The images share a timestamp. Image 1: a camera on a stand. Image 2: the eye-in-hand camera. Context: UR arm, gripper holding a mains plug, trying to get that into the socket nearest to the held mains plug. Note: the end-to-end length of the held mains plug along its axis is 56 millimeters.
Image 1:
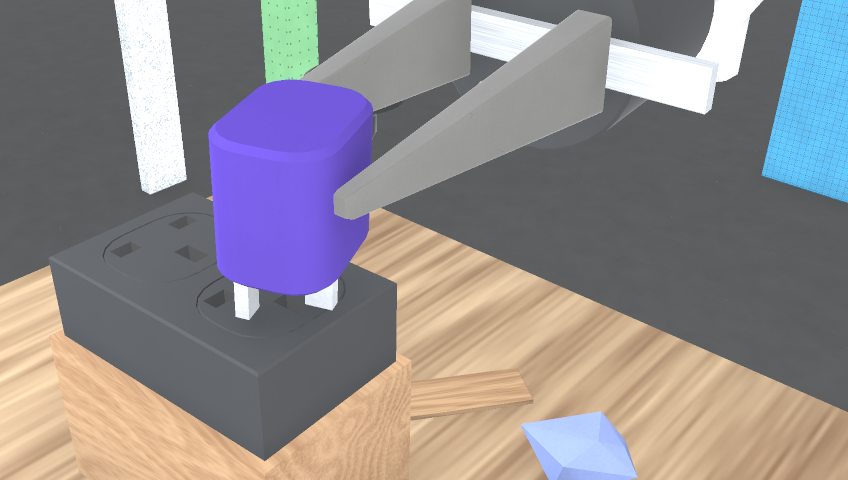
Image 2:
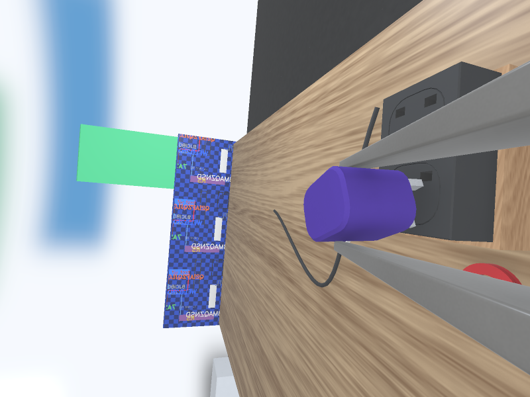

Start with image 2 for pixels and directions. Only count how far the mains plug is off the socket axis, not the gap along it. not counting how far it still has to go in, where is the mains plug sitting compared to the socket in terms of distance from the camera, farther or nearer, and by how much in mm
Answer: nearer, 2 mm
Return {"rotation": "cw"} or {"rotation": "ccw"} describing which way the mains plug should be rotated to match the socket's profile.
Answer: {"rotation": "cw"}
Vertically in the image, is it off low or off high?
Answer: Low
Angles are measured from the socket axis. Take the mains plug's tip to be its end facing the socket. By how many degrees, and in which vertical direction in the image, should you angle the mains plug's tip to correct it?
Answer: 3° down
